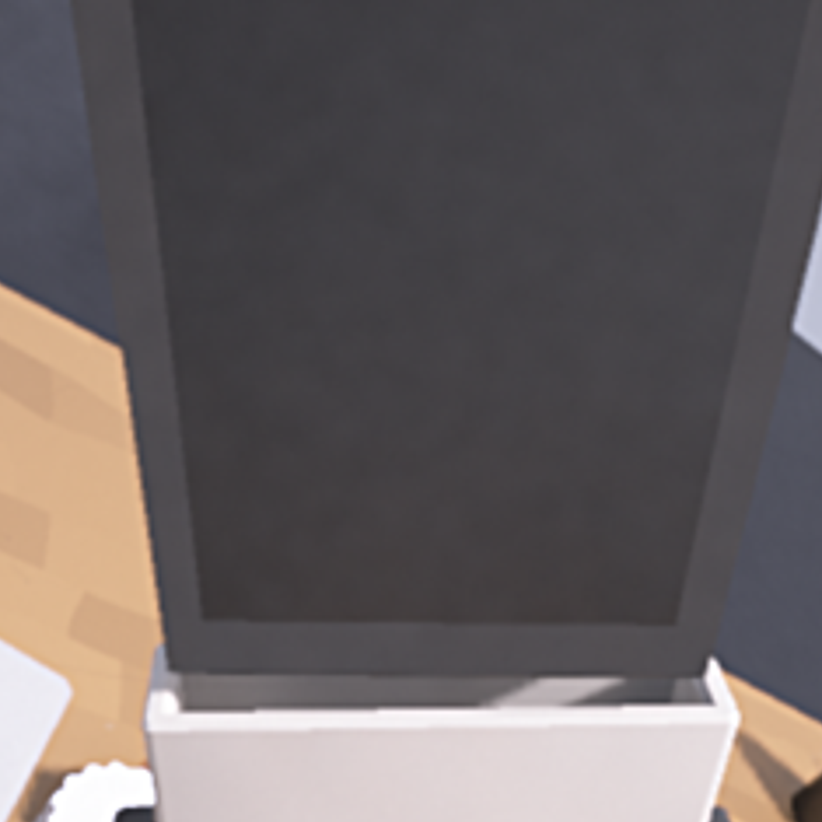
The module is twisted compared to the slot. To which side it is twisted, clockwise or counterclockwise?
Clockwise
